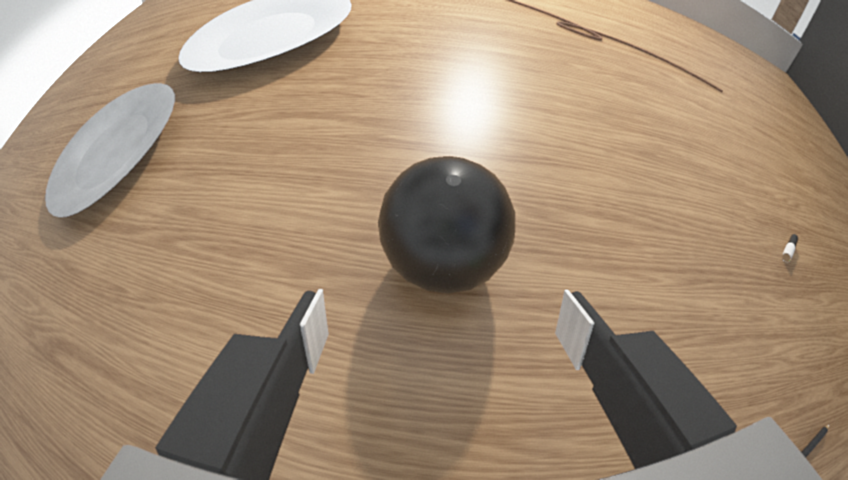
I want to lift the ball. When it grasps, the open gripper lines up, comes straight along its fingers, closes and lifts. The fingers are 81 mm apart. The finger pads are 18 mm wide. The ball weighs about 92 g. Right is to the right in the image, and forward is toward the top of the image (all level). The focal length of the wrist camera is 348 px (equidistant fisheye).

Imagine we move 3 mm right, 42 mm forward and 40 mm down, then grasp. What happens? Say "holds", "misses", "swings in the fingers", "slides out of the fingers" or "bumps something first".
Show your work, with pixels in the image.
Open fingertips: (360, 258) and (522, 259)
Their height above the table: 23 mm
Way in: clear.
The fingers overlap it by 28 mm from their tips.
Width at the pads: 63 mm
Once gripped, the pads press on it about 10° from head-on.
Weight: about 92 g
Center of mass: (447, 224)
The pads can hold that.
Answer: holds
